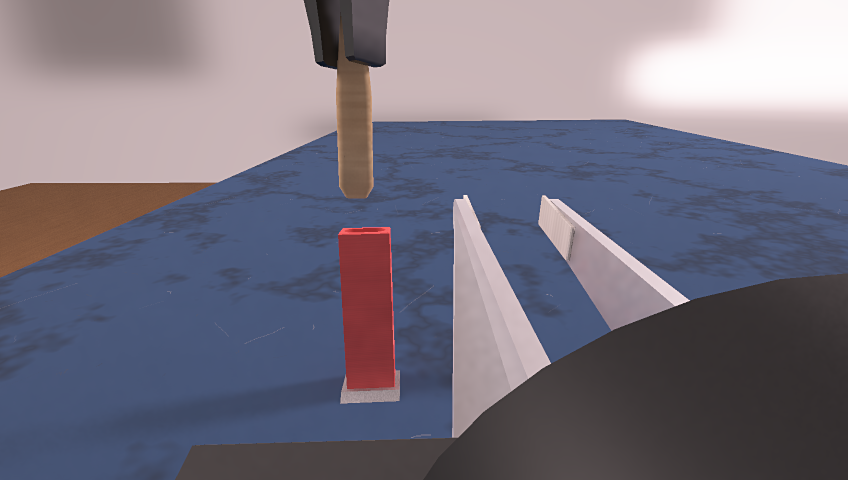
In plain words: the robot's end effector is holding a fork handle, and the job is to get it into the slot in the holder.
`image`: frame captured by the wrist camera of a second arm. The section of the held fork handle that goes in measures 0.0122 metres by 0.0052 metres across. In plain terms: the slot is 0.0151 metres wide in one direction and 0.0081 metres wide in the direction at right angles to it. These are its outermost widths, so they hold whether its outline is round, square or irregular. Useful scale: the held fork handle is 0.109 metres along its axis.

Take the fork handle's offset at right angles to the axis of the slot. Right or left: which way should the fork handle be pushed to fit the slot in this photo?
It should be pushed to the right.
